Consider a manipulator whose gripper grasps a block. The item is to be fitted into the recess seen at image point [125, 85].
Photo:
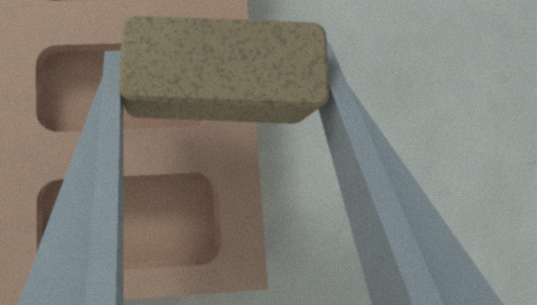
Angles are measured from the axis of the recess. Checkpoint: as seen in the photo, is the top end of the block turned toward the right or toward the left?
left

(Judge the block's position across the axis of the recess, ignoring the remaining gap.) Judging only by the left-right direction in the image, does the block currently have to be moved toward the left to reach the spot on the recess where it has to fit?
Yes

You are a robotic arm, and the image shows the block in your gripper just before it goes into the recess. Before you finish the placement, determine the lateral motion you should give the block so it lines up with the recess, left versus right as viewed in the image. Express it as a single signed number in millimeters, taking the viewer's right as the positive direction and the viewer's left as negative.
-26.1 mm

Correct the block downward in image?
No

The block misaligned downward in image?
Yes

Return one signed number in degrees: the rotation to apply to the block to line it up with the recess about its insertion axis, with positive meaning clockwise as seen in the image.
-5

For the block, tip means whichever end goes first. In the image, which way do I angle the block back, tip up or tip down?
Tip up

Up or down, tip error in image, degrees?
Down 6°

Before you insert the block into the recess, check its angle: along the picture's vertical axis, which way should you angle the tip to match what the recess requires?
Up

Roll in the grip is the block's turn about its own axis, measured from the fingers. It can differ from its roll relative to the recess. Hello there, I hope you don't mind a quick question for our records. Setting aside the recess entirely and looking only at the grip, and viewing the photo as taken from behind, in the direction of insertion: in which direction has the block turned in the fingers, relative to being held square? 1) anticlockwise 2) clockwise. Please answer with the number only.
2

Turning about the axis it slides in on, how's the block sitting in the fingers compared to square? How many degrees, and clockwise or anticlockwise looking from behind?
5 degrees clockwise
